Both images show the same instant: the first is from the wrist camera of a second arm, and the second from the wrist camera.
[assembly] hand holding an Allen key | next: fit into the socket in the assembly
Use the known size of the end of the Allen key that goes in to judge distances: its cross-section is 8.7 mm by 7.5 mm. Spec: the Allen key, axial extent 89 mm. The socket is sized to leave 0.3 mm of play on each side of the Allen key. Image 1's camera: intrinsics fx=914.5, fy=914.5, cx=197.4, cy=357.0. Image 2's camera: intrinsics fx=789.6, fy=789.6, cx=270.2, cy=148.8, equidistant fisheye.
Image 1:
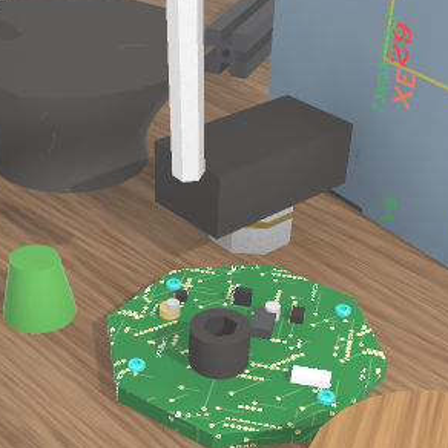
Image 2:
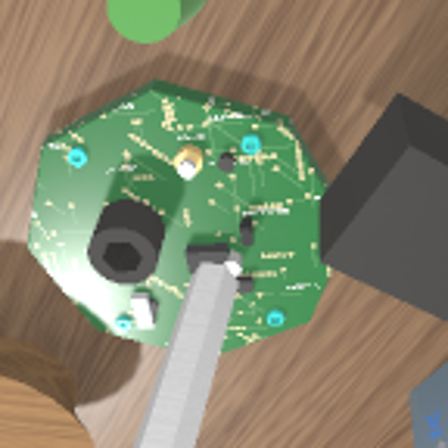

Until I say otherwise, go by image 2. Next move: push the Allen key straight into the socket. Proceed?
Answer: No. Tilt the Allen key's rear end 5° right, pivoting on its tip. Turn it 6° counterclockwise, as seen from its rear end. Shift the Allen key 18.9 mm left and 24.0 mm farther from the camera. Then guide it straight in.
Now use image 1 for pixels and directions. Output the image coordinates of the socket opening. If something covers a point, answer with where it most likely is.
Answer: (220, 325)
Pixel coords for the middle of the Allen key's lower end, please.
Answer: (188, 174)
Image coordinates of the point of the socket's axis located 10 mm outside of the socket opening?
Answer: (221, 294)
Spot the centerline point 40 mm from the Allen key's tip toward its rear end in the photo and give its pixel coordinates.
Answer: (185, 29)
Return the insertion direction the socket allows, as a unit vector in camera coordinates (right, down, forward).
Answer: [-0.02, 0.78, 0.62]
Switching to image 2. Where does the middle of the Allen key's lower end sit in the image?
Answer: (215, 278)
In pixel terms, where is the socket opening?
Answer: (122, 257)
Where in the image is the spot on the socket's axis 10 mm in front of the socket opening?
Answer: (113, 285)
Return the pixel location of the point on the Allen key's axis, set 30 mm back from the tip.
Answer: (177, 402)
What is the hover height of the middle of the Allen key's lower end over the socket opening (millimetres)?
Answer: 28.1 mm
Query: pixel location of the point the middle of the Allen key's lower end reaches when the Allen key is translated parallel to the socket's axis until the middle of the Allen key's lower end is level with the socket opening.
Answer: (228, 192)
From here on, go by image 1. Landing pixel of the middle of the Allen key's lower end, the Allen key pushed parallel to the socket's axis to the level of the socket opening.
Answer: (186, 264)
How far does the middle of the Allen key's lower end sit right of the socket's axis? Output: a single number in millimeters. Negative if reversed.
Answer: -9.7
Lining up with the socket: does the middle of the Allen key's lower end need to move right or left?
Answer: right
